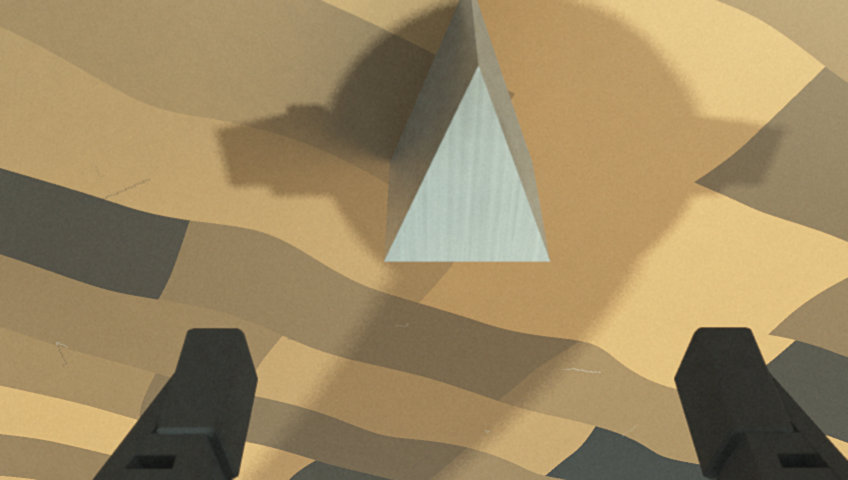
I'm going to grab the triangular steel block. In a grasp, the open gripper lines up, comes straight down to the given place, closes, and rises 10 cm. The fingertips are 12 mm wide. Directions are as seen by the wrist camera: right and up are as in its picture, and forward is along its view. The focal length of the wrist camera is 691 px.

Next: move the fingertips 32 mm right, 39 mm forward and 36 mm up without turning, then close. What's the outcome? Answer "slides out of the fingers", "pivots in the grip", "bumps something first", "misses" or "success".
bumps something first
